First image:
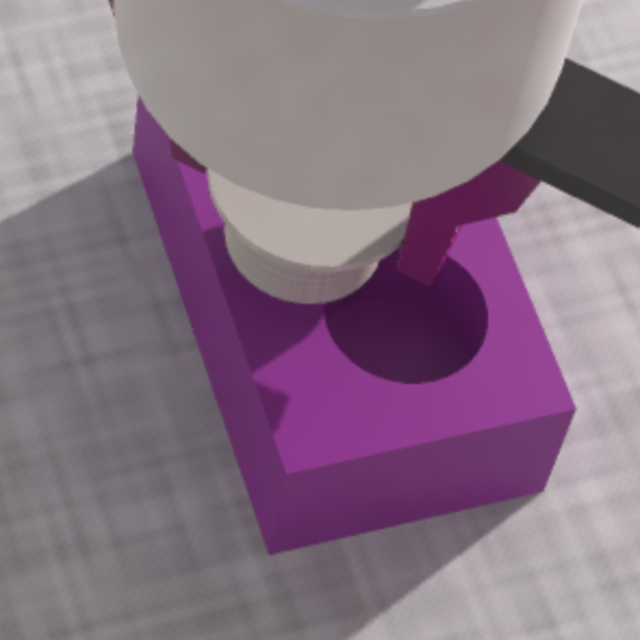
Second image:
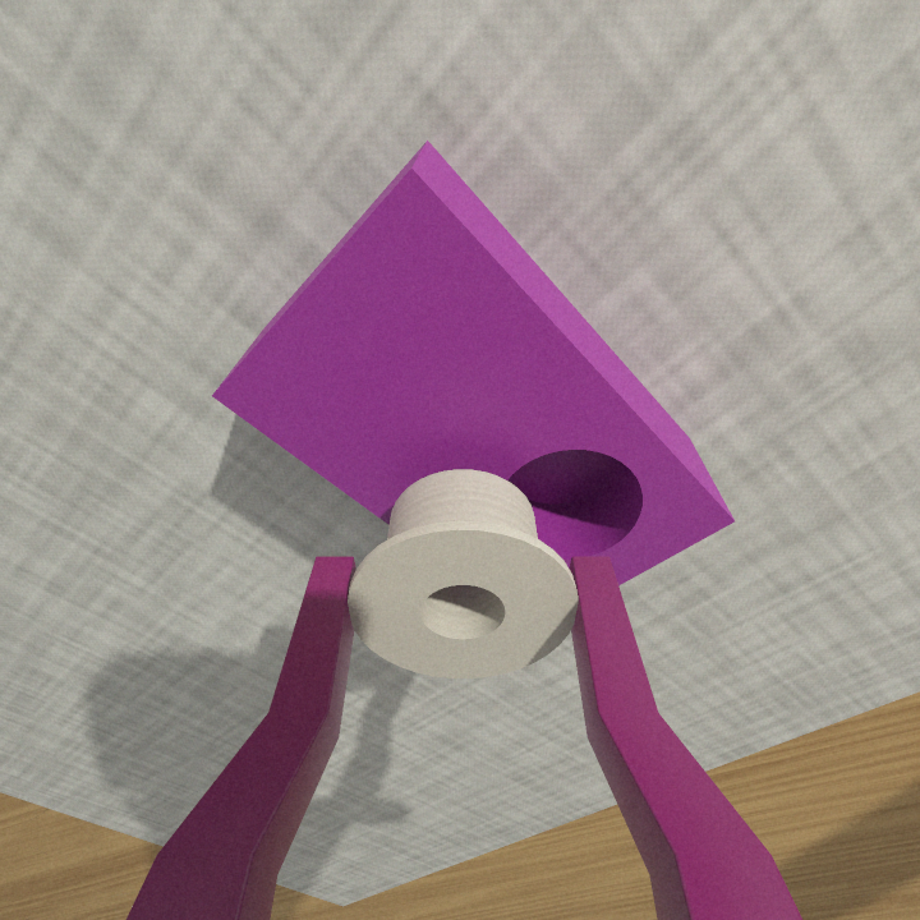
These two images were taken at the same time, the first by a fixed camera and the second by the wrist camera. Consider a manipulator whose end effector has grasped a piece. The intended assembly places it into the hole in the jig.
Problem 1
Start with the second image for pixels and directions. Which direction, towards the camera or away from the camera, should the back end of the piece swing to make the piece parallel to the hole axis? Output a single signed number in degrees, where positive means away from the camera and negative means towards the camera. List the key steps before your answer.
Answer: Leading end at [462, 526]
20 mm back along its center line: [462, 606]
If it were straight, that would be at [459, 605]
The difference has a component of 1.4 px away from the camera
At about 3.86 px/mm, that's 1.4 / 3.86 = 0.4 mm
Its back end leans asin(0.4 / 20) = 1° that way, so its leading end points towards the camera
Answer: -1
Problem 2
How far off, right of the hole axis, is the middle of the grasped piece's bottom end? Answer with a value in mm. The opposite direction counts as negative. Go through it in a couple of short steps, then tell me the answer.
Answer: Leading end at [462, 526], hole at [569, 508]
Gap along the axis ≈ 7.0 mm
Pushed straight in, it lands at [463, 503]
Its miss has a component of 105.0 px left
Scale that way ≈ 4.75 px/mm
Offset = 105.0 / 4.75 = 22.1 mm
Answer: -22.1
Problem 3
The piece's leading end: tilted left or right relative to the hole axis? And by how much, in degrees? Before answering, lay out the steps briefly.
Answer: Leading end at [462, 526]
20 mm back along its center line: [462, 606]
If it were straight, that would be at [459, 605]
The difference has a component of 2.8 px right
At about 5.76 px/mm, that's 2.8 / 5.76 = 0.5 mm
Its back end leans asin(0.5 / 20) = 1° that way, so its leading end points left
Answer: 1 degree left
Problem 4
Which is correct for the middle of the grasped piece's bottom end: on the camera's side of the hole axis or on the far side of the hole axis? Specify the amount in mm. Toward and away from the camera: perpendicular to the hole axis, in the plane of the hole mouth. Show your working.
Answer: The second image: leading end at [462, 526], hole at [569, 508]
The first image: leading end at [303, 235], hole at [405, 311]
Let g be the gap along the axis, d the offset away from the second image's camera, and s the offset to the right in the second image
s ≈ -22.1 mm
In the second image it looks -0.3 mm out along the axis: 0.66 g + 0.74 d + 0.1 s = -0.3
In the first image it looks 8.7 mm out along the axis: 0.54 g - 0.84 d - 0.08 s = 8.7
Solving: g = 7.1 mm, d = -3.7 mm
Answer: 3.7 mm to the camera's side
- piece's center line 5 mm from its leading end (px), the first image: [307, 220]
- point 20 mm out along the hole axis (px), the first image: [421, 252]
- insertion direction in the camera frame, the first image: [-0.07, 0.53, 0.84]
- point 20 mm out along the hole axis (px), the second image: [583, 580]
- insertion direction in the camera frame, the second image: [0.03, -0.59, 0.81]
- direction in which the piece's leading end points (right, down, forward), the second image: [0.00, -0.60, 0.80]
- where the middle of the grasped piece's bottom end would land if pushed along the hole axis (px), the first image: [299, 256]
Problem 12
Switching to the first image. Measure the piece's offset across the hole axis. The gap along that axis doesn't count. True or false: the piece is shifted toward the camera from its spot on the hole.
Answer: False
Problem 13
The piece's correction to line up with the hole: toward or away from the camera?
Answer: Toward
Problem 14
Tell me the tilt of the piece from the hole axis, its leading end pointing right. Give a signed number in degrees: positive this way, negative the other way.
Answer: -1
